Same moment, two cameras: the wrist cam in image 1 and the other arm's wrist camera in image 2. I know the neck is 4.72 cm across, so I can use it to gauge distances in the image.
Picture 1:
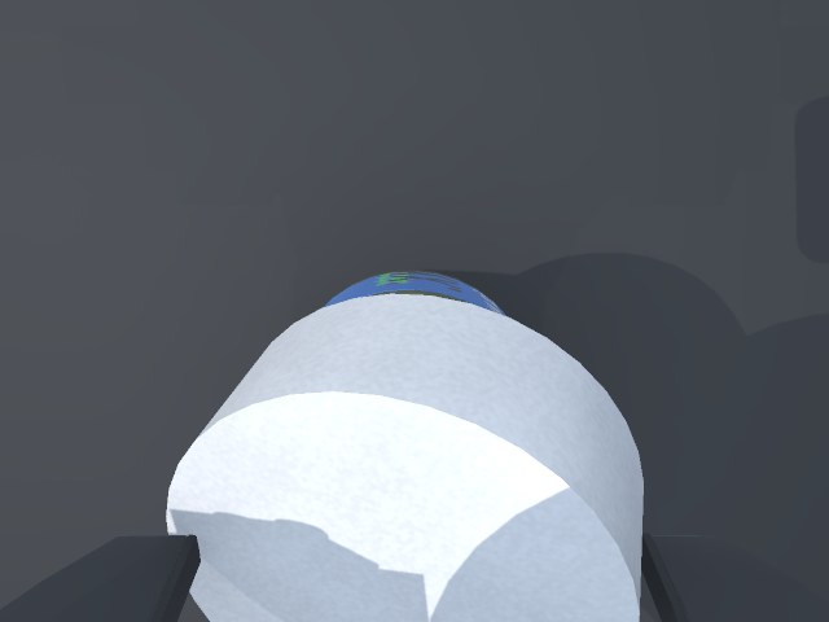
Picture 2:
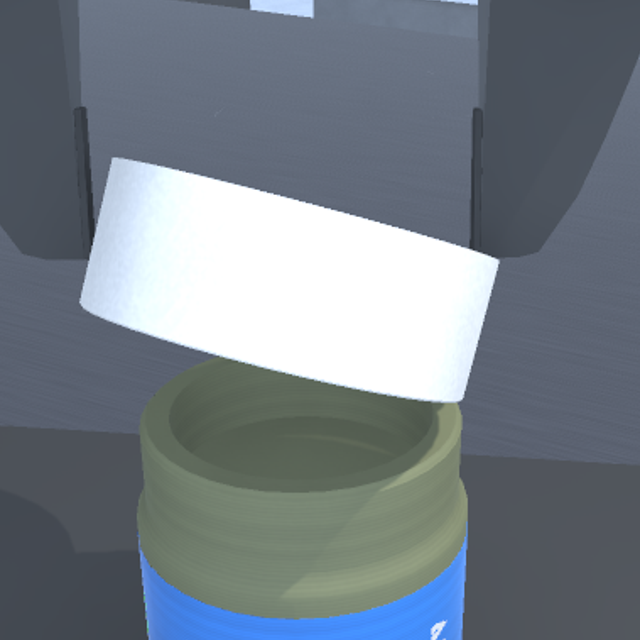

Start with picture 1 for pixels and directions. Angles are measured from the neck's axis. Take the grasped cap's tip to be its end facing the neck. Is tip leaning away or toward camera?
toward
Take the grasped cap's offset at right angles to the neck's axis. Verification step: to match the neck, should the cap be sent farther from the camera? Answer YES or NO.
YES
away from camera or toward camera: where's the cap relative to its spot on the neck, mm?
toward camera, 5.1 mm
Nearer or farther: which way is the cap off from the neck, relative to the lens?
Nearer
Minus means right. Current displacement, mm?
-3.4 mm
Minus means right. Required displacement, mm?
3.4 mm
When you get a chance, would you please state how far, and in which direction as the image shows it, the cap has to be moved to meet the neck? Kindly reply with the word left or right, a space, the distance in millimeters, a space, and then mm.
left 3.4 mm
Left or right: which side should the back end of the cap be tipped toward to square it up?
Right
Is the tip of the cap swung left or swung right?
It's swung right.
